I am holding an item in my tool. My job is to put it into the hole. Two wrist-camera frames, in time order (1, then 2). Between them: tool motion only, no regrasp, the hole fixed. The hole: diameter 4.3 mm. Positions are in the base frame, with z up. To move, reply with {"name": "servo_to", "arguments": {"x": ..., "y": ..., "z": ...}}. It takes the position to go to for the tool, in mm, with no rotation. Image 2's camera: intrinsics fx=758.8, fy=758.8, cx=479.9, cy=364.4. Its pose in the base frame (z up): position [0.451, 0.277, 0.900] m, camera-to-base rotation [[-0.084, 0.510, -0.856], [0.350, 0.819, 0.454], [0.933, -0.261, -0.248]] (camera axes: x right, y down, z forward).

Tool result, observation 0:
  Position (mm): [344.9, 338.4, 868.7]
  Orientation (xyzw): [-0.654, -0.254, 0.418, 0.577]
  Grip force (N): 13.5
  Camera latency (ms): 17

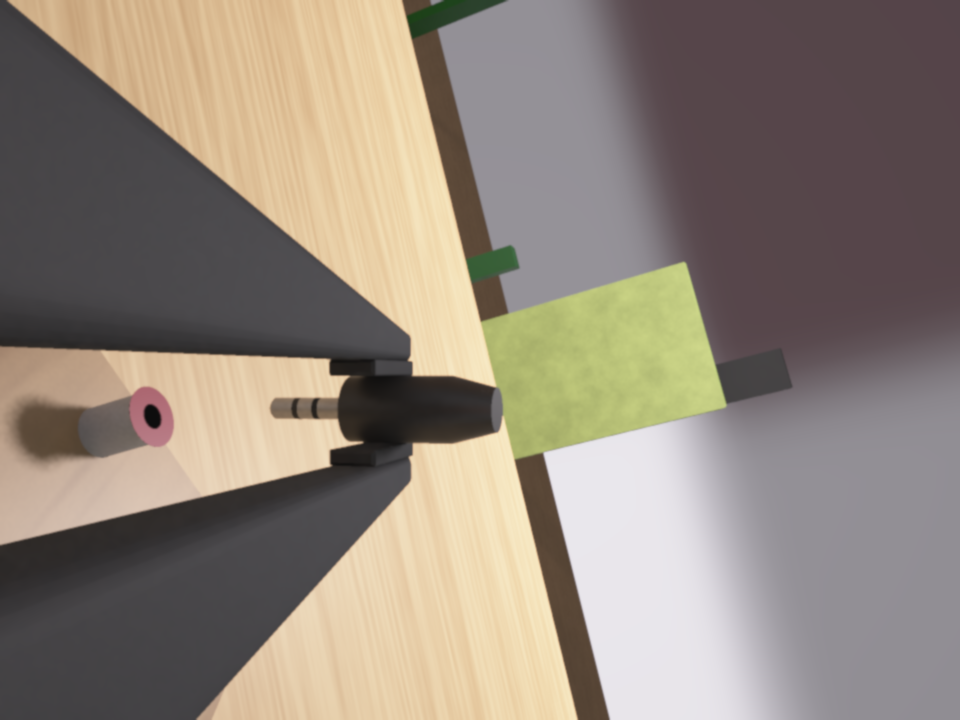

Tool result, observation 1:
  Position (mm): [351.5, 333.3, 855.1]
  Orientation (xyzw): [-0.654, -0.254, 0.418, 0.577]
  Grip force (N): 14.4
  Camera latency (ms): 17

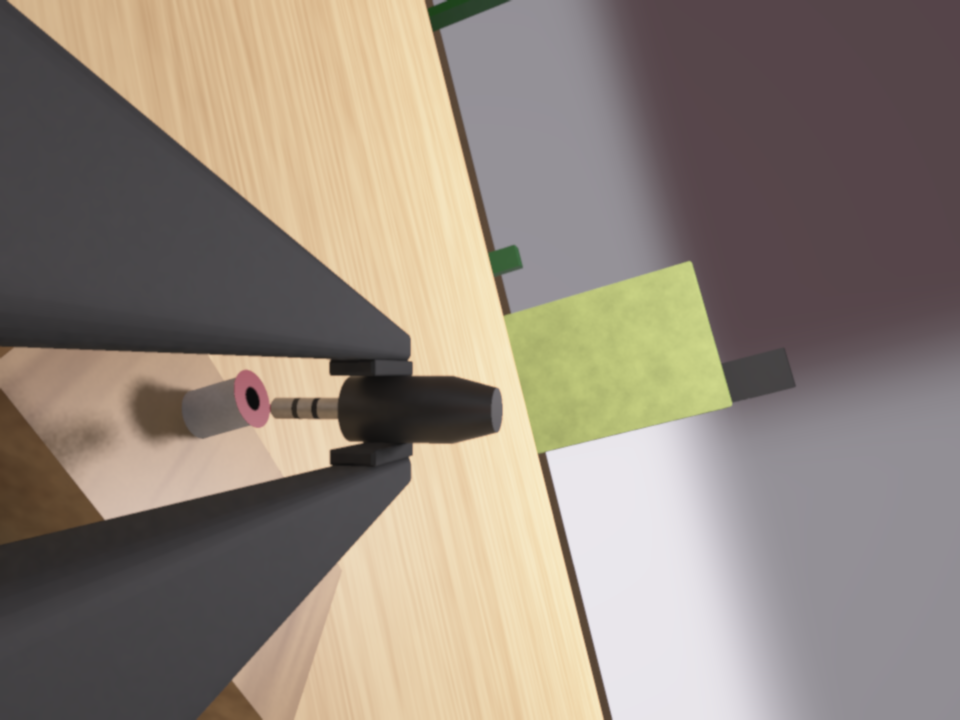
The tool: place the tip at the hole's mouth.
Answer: {"name": "servo_to", "arguments": {"x": 346.5, "y": 333.0, "z": 849.2}}

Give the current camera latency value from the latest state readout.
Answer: 17 ms

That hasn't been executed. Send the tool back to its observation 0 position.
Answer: {"name": "servo_to", "arguments": {"x": 344.9, "y": 338.4, "z": 868.7}}
